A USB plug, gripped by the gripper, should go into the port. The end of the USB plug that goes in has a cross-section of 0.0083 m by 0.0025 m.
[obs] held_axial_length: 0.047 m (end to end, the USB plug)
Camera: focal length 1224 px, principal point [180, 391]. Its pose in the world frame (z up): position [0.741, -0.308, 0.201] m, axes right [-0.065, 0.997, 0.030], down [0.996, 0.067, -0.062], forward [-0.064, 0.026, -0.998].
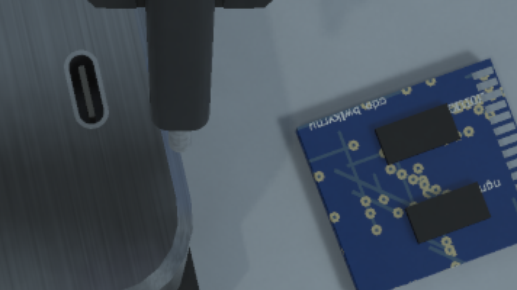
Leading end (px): [180, 119]
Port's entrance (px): [86, 89]
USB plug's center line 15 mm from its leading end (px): [180, 46]
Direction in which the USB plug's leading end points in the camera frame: [0.00, 0.27, 0.96]
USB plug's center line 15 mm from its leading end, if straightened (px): [184, 76]
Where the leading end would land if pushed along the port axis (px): [175, 159]
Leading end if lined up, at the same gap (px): [79, 39]
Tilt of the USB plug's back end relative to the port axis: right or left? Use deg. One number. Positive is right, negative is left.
-1
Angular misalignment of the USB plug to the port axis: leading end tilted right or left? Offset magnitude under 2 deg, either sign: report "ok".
ok
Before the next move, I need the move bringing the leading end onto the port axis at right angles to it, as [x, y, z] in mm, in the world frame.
[-8.1, -11.7, 0.0]
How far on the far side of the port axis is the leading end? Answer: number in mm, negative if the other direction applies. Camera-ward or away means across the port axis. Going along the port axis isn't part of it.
-9
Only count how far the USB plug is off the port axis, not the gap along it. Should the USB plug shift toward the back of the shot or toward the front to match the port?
Toward the back
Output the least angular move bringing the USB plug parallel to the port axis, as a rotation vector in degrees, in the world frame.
[-2, 12, 0]
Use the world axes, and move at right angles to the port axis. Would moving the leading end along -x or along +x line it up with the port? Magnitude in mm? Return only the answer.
8 mm -x
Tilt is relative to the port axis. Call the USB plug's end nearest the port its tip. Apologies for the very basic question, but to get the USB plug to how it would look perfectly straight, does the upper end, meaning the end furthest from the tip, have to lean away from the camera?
No
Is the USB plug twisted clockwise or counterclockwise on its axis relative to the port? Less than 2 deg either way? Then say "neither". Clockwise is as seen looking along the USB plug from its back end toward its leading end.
Clockwise
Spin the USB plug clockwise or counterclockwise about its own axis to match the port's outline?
Counterclockwise
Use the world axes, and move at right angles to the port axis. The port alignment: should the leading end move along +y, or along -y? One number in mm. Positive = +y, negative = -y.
-12
